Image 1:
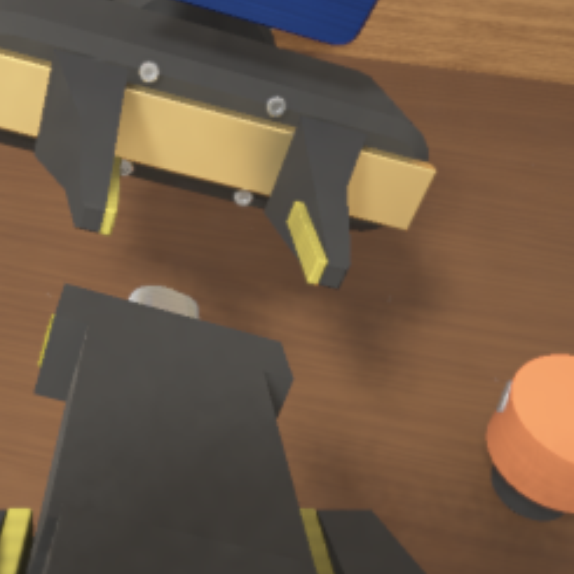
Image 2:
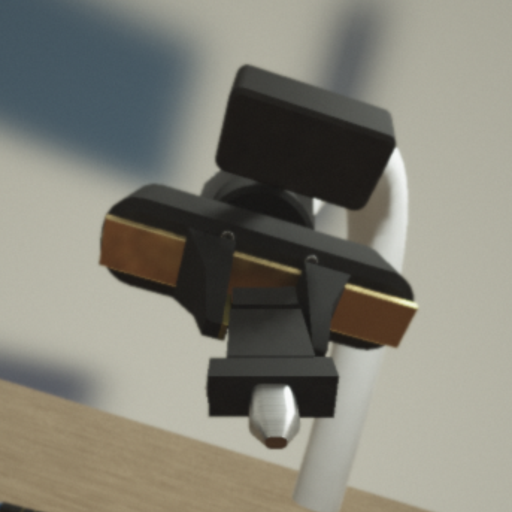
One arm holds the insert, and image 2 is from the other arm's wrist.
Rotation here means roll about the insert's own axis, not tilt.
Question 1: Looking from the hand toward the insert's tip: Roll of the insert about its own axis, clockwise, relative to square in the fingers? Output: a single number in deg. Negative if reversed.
16.6

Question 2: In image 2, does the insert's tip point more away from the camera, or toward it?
Toward

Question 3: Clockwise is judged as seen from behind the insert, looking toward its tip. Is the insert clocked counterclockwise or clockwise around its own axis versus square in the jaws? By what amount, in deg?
16.6 deg clockwise

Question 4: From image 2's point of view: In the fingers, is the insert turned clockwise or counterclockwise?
Counterclockwise
